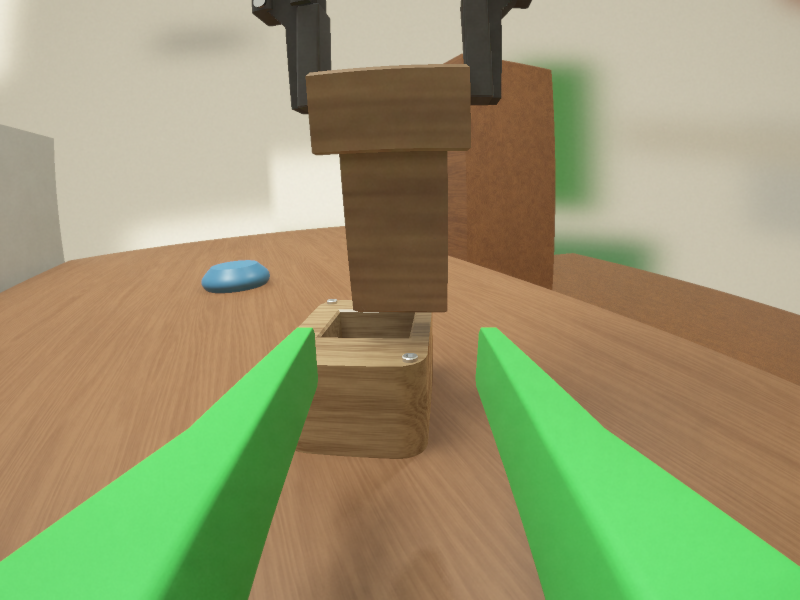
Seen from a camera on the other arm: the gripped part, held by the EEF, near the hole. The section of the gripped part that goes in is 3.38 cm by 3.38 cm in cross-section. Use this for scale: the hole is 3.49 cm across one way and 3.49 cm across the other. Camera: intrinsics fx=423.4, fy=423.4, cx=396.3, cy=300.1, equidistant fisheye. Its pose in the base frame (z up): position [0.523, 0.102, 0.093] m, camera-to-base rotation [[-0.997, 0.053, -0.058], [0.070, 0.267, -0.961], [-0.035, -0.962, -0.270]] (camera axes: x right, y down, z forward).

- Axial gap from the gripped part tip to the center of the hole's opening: 14 mm
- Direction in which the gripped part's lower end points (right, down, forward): [0.04, 0.89, 0.46]
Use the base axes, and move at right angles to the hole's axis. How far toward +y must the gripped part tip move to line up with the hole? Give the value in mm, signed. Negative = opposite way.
-8
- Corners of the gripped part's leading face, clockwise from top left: x=370, y=276, x=444, y=276, x=443, y=312, x=357, y=311
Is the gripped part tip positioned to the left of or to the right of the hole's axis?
Right
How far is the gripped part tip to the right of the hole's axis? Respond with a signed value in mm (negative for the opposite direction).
14
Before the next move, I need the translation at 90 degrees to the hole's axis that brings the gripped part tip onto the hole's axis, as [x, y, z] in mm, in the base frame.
[13.7, -8.2, 0.0]
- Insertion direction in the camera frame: [0.04, 0.96, 0.27]
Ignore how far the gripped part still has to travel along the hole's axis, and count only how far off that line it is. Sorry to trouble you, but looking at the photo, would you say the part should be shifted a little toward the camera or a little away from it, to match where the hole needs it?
away
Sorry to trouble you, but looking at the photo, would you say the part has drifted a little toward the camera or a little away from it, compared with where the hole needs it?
toward
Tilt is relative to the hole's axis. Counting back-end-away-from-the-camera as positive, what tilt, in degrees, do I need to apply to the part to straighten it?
11.7 degrees
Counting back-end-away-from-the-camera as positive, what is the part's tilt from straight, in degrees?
-11.7 degrees
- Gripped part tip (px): x=403, y=292
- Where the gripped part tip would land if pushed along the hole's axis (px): x=405, y=326
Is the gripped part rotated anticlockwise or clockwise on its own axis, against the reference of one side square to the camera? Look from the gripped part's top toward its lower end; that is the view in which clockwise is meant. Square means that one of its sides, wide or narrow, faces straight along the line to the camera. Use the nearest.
Clockwise
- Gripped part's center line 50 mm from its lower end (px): x=398, y=164
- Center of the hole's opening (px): x=370, y=322
